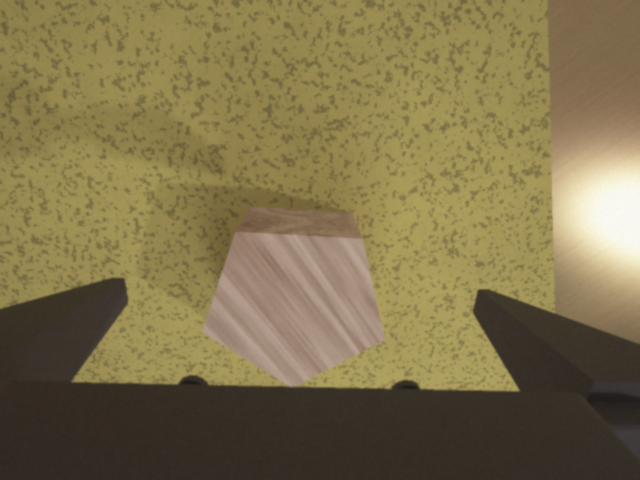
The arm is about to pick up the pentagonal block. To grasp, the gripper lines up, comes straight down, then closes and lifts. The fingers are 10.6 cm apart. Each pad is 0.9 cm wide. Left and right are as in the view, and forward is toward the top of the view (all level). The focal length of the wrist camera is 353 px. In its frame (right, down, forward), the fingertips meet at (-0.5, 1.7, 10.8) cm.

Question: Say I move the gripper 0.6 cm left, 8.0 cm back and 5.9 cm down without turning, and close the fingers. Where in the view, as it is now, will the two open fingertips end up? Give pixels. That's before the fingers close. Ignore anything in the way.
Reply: (198, 367) and (394, 371)

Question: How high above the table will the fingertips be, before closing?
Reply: 2.3 cm

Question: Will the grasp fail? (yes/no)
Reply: yes

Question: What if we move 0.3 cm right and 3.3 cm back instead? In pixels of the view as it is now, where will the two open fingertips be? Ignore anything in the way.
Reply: (156, 376) and (469, 383)

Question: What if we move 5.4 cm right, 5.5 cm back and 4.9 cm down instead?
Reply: (309, 338) and (522, 343)

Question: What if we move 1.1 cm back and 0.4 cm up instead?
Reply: (126, 328) and (475, 338)

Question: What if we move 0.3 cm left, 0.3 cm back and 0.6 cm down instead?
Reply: (127, 289) and (456, 299)

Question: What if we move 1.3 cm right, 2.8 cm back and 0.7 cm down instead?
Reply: (189, 350) and (489, 357)

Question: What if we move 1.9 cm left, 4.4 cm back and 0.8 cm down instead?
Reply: (109, 386) and (396, 391)

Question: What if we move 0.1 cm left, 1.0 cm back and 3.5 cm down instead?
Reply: (171, 269) and (432, 277)
